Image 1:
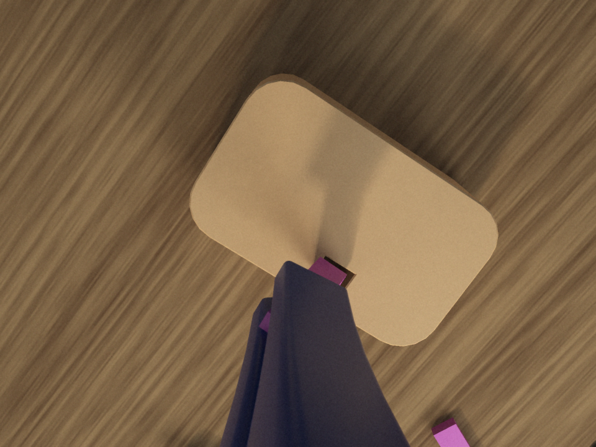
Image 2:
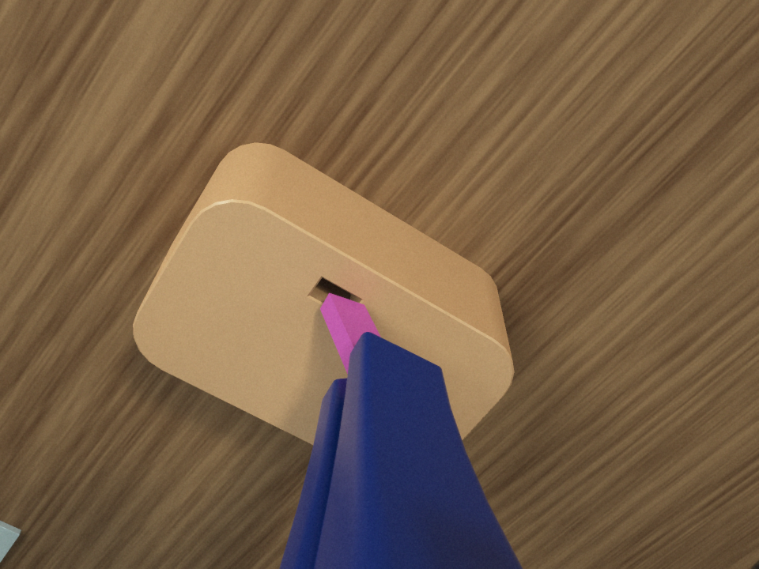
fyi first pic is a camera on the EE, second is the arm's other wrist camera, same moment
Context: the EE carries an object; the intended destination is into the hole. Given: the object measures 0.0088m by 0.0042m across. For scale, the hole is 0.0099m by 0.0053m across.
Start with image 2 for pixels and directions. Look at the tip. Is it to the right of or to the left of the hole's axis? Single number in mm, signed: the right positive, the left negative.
+1.7
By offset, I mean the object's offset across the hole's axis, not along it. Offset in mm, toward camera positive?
-0.8 mm
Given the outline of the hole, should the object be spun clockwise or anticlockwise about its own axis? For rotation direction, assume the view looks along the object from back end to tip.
Clockwise
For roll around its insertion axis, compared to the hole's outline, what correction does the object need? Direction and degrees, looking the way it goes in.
Clockwise 3°
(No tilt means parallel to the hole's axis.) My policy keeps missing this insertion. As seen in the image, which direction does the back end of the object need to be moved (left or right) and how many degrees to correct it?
Left, 18 degrees
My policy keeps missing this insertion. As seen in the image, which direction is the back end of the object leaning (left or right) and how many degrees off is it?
Right, 18 degrees
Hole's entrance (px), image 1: (335, 272)
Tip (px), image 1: (329, 271)
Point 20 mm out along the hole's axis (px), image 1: (340, 300)
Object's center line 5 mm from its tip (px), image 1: (325, 276)
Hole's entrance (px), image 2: (335, 298)
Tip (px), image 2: (342, 306)
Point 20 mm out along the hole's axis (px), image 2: (329, 352)
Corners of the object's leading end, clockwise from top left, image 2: (329, 292), (364, 304), (355, 320), (319, 308)
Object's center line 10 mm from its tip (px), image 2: (354, 333)
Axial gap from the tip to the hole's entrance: 1.6 mm
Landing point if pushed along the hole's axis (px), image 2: (342, 302)
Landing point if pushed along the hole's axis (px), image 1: (329, 269)
